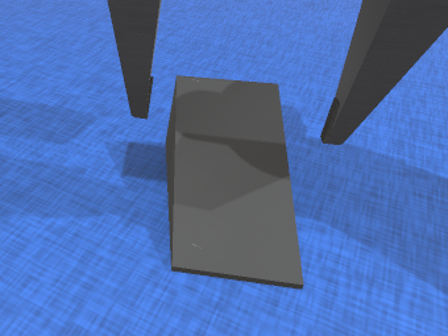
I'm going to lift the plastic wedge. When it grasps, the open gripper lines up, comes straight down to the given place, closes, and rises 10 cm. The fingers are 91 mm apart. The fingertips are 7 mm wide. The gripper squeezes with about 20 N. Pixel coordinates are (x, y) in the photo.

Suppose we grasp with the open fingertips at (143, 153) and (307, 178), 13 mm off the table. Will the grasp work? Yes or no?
Yes
